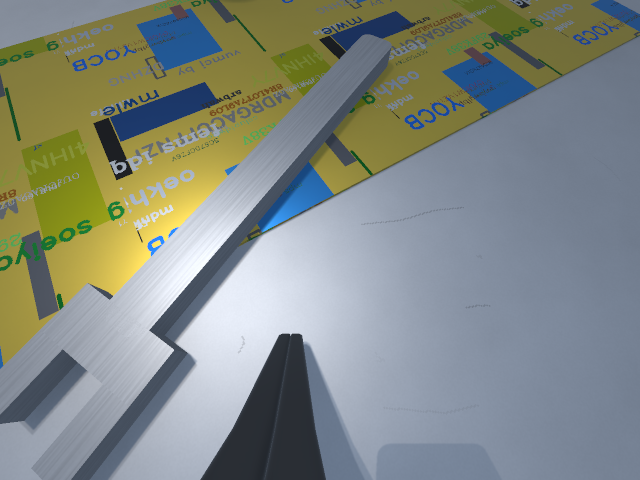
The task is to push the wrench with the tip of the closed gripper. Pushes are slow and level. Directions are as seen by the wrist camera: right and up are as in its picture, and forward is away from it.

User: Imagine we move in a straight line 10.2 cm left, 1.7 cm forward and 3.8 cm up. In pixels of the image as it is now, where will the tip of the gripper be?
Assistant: [63, 239]

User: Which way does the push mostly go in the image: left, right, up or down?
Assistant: left

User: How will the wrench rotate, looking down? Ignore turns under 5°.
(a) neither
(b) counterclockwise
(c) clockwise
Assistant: c

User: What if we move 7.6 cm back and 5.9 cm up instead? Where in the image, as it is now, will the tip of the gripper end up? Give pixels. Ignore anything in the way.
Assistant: [232, 71]

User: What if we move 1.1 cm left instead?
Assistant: [262, 337]
